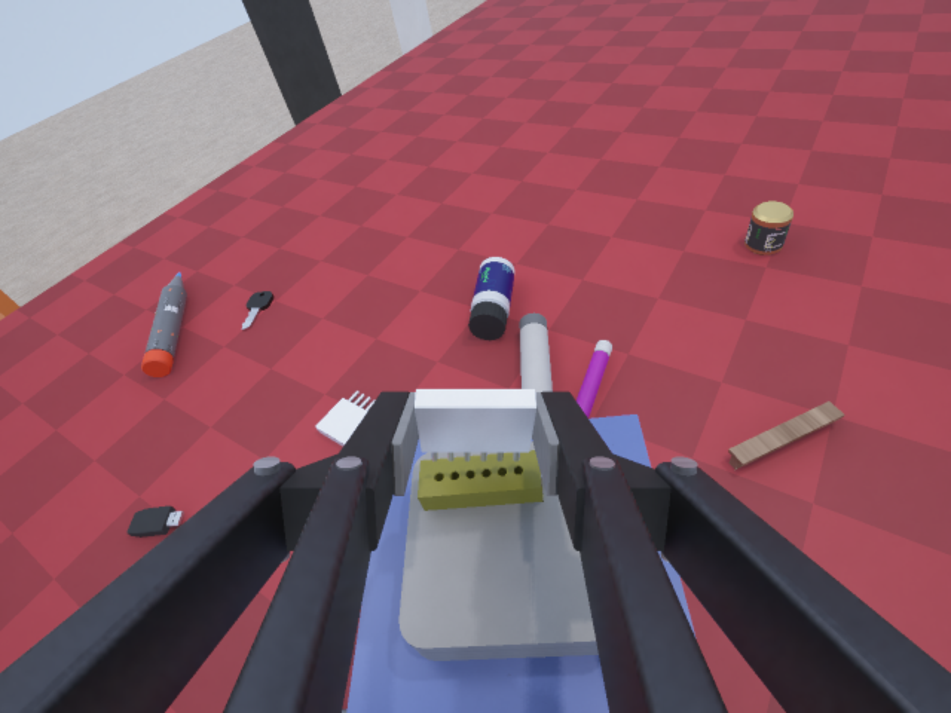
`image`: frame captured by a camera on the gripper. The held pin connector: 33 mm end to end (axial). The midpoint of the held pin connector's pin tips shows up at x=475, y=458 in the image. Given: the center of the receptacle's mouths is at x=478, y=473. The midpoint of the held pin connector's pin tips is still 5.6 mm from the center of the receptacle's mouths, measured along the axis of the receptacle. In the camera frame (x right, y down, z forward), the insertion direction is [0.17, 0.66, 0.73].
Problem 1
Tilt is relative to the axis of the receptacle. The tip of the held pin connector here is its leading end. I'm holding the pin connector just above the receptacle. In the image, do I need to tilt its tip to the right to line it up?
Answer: Yes
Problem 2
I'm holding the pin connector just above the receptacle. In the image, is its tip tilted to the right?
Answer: No
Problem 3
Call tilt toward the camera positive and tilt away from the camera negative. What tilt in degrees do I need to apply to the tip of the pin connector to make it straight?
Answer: +6°
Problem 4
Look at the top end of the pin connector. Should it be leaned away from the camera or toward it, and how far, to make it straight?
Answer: Away from the camera, 6 degrees
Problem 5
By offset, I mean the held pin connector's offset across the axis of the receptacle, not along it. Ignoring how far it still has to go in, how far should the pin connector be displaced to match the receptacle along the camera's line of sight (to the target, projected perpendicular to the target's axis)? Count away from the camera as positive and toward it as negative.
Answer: -2.0 mm
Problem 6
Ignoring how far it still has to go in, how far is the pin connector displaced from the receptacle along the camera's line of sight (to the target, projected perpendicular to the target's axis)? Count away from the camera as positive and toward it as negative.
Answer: +2.0 mm
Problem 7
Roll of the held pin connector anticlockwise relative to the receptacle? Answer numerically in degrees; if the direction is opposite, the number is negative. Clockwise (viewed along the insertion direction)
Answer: 0
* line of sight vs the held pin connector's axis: 28°
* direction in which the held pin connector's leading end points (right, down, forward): [0.00, 0.63, 0.78]
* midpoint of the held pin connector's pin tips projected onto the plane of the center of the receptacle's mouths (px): x=478, y=467
